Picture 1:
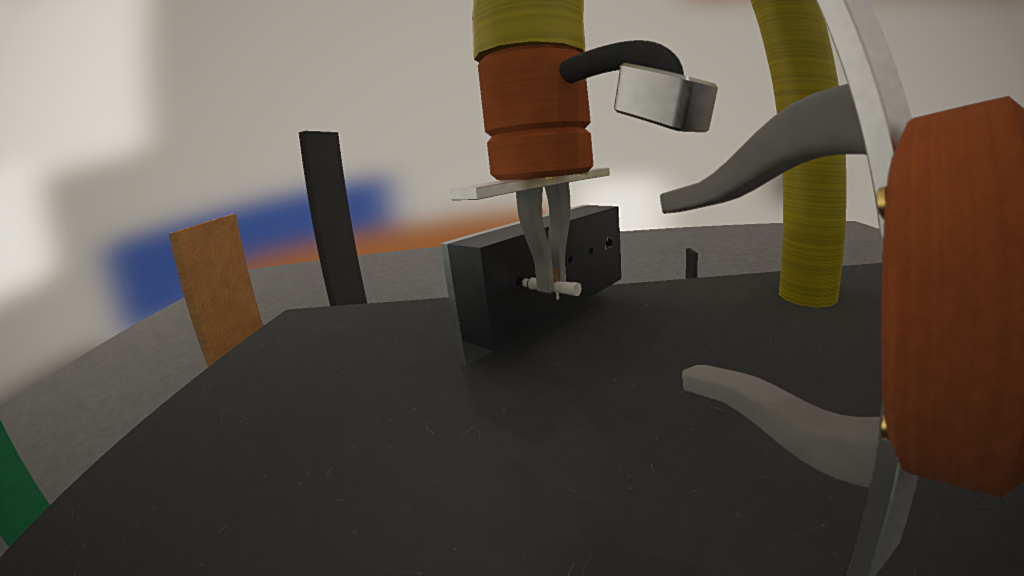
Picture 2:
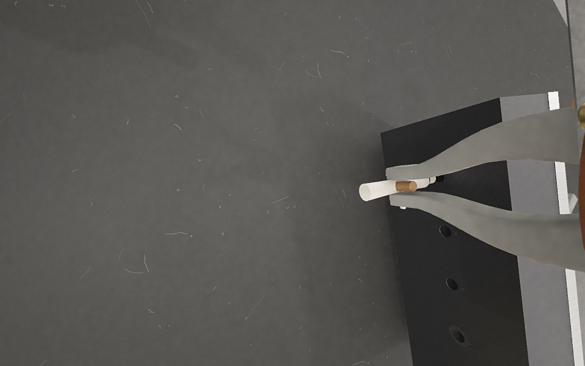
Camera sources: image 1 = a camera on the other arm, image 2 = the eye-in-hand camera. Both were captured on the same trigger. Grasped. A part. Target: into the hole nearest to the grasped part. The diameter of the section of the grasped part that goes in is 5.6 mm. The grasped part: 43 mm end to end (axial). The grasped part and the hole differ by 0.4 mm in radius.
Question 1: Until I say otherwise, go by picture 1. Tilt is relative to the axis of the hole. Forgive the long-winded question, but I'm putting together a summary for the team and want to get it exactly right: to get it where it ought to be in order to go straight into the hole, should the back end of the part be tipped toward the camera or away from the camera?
Away

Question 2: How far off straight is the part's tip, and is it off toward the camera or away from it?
2°, away from the camera

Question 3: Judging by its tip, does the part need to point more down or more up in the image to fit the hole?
up

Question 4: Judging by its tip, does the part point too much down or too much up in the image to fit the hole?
down

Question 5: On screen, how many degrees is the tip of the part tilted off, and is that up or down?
2°, down
